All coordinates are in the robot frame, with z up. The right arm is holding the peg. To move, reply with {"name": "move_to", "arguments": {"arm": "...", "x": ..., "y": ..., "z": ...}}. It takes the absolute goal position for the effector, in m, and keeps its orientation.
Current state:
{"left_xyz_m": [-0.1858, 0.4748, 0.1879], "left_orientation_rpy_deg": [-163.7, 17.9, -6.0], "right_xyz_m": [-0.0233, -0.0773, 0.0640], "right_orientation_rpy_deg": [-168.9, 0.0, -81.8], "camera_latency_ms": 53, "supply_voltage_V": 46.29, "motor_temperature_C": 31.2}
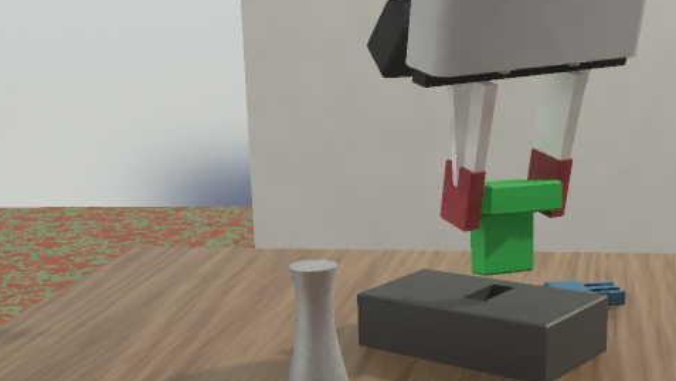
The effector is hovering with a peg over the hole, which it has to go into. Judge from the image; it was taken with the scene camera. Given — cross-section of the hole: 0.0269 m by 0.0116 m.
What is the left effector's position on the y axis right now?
0.4748
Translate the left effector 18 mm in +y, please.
{"name": "move_to", "arguments": {"arm": "left", "x": -0.1858, "y": 0.4928, "z": 0.1879}}
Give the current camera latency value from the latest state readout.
53 ms
